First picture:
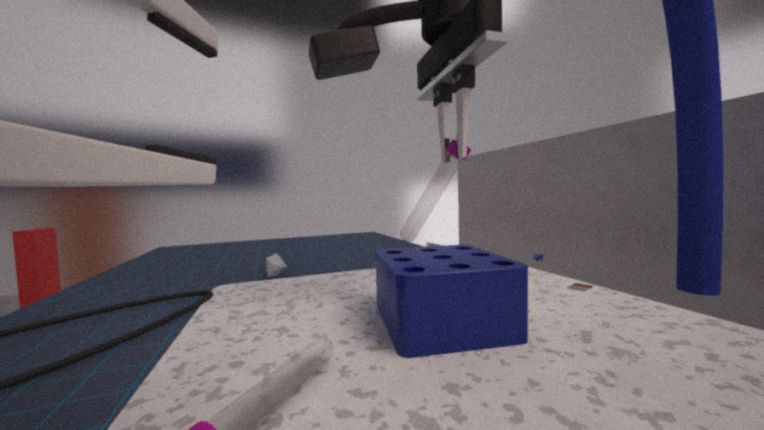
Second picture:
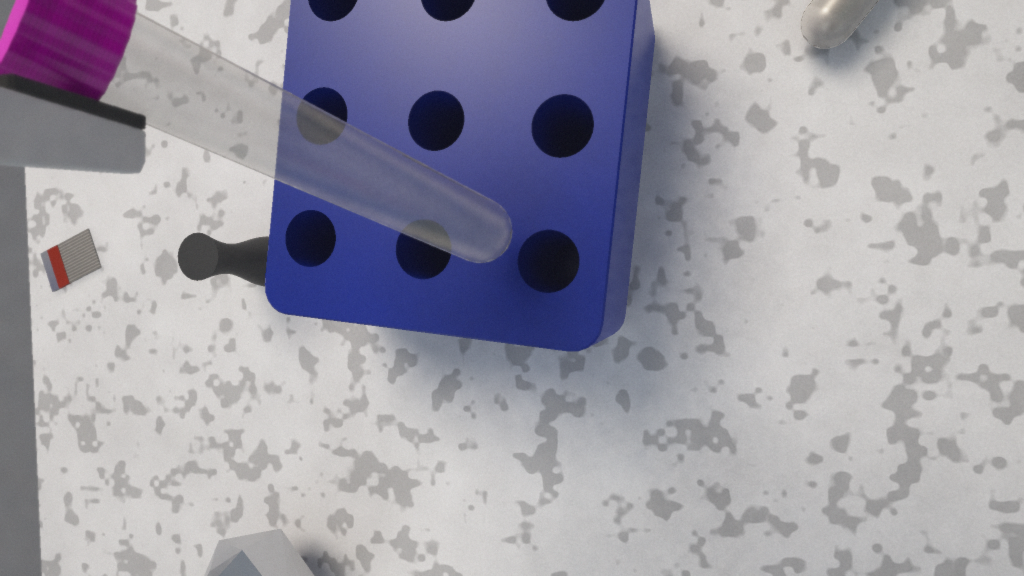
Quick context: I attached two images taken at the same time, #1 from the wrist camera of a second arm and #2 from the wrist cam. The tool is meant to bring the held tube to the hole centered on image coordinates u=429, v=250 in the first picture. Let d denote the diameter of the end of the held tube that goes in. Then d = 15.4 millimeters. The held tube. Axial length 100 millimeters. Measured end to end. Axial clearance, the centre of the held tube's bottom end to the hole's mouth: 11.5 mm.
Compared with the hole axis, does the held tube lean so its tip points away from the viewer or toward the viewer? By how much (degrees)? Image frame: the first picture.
away, 5.1°
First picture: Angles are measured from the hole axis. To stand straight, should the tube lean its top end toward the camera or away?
away
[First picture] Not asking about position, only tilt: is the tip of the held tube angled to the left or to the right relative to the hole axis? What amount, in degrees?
left, 31.7°
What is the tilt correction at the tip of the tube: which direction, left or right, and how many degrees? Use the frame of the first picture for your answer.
Right, 31.7°
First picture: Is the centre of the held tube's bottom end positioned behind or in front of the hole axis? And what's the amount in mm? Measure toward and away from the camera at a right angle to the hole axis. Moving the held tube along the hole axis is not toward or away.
in front, 10.5 mm
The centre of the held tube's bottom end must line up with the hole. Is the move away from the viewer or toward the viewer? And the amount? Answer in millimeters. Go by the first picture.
away, 10.5 mm
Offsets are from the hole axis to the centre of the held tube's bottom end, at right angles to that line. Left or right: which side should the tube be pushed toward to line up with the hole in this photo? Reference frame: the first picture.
right
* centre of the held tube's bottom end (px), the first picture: (404, 240)
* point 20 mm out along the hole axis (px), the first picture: (428, 229)
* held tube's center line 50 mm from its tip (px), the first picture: (432, 194)
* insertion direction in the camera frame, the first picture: [0.03, 1.00, 0.06]
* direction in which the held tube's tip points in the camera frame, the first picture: [-0.49, 0.85, 0.19]
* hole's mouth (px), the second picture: (423, 249)
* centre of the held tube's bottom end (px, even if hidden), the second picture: (501, 240)
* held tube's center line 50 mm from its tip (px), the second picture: (325, 157)
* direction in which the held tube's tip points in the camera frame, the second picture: [0.66, 0.27, 0.70]
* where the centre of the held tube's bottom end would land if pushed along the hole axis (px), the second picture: (513, 244)
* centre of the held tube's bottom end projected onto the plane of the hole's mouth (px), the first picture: (404, 252)
